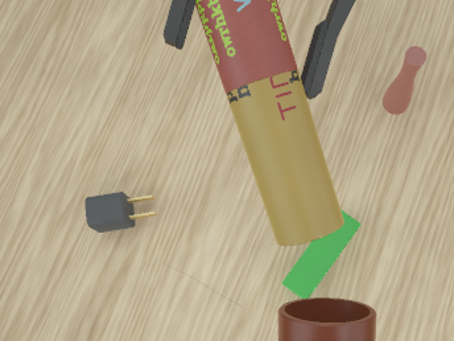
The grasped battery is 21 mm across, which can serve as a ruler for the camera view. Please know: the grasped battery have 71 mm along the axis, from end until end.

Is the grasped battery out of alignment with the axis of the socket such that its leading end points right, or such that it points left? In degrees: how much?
Right, 18°
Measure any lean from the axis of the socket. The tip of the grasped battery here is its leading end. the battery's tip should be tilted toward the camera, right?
yes
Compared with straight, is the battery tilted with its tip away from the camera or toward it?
It's tilted with its tip away from the camera.
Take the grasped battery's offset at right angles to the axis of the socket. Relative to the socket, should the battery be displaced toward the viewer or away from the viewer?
Toward the viewer
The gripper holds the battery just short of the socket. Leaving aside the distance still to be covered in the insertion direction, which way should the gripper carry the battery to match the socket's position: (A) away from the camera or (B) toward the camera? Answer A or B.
B
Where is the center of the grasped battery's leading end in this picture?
[310, 233]
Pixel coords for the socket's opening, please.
[327, 309]
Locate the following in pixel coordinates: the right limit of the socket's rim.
[370, 310]
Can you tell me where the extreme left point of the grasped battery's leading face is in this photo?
[277, 243]
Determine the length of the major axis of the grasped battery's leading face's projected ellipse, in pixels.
71 px
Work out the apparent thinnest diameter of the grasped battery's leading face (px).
16 px
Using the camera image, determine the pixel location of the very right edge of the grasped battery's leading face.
[344, 223]
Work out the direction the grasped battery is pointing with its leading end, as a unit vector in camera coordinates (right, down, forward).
[0.30, 0.92, 0.23]
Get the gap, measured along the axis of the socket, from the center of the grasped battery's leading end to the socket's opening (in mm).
20 mm
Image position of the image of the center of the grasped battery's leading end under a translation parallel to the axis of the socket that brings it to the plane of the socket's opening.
[309, 298]
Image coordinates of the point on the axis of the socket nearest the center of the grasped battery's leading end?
[329, 239]
